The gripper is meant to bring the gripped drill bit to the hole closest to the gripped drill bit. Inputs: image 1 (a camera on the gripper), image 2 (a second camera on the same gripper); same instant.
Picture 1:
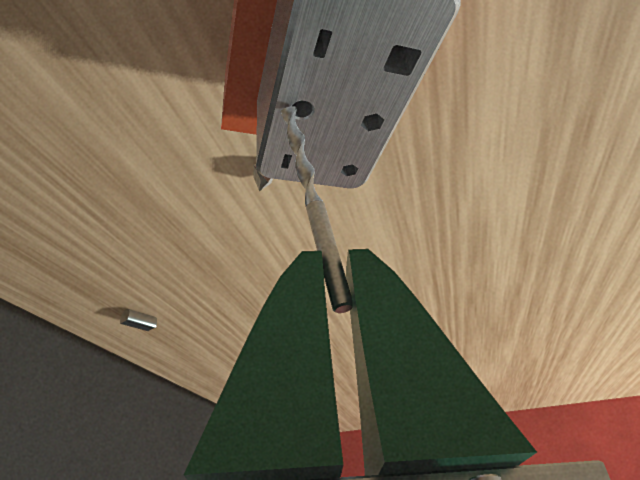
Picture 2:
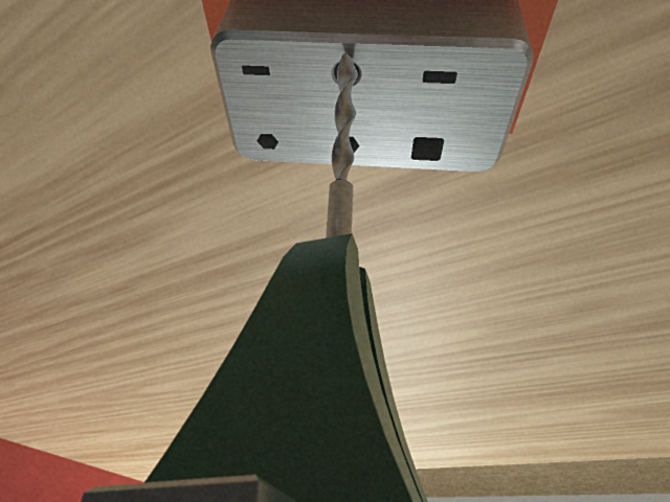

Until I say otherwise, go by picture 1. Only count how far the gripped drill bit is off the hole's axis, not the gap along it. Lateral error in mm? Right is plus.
-4.5 mm

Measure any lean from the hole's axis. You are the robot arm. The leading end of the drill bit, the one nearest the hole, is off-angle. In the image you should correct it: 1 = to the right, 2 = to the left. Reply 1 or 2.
1

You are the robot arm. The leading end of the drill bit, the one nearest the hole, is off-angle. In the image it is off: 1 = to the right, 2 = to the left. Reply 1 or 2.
2

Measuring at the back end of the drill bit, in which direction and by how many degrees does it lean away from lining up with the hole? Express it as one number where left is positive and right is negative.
-9°

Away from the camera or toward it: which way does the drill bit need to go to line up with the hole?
away

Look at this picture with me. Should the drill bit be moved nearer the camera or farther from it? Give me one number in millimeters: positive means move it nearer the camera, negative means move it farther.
-1.8 mm
